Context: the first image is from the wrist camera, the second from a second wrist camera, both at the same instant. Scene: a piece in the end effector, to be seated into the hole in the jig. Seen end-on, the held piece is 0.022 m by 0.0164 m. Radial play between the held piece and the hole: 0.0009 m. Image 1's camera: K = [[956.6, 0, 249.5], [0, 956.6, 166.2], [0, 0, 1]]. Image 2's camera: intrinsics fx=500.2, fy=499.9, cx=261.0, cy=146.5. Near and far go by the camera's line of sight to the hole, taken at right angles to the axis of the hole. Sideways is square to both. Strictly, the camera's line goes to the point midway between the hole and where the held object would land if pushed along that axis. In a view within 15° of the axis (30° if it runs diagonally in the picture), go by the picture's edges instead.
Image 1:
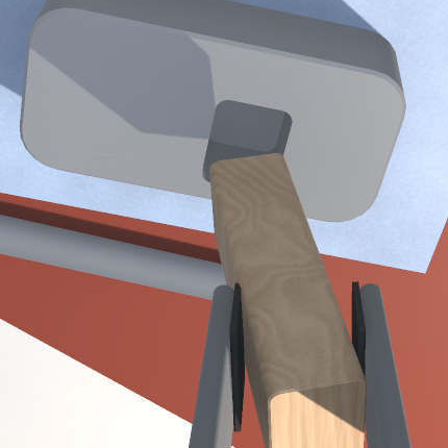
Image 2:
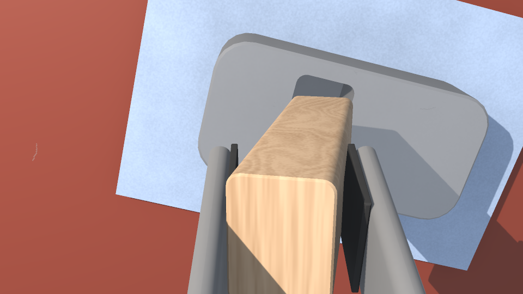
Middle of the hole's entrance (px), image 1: (246, 147)
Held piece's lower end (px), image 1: (248, 196)
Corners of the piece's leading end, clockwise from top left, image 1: (208, 161), (284, 150), (285, 229), (214, 239)
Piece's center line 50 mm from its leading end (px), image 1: (298, 365)
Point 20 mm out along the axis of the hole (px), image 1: (242, 195)
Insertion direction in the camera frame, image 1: [0.04, -0.55, 0.84]
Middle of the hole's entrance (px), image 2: (317, 116)
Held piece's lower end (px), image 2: (320, 136)
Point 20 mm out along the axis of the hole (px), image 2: (325, 137)
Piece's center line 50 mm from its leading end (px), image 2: (293, 208)
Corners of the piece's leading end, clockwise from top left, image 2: (291, 95), (353, 97), (349, 176), (289, 172)
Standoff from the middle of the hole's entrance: 20 mm
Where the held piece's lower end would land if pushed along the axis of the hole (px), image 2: (312, 116)
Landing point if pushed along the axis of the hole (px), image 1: (251, 148)
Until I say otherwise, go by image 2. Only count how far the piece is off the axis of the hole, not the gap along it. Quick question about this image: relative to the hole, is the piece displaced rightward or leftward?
It's displaced leftward.
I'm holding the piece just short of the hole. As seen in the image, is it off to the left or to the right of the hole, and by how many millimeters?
To the left, 1 mm
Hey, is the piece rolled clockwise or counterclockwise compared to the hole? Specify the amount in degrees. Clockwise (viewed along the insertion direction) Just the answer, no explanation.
Counterclockwise, 14.1°
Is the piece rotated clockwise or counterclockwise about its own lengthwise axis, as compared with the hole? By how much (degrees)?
Counterclockwise, 14.1°
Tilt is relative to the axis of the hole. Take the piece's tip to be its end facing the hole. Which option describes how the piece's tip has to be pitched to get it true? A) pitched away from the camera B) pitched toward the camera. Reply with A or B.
B
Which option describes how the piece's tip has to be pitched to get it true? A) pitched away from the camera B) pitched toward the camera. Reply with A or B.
B
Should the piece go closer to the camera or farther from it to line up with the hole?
Farther
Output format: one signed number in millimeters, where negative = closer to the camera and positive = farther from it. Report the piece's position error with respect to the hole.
-1
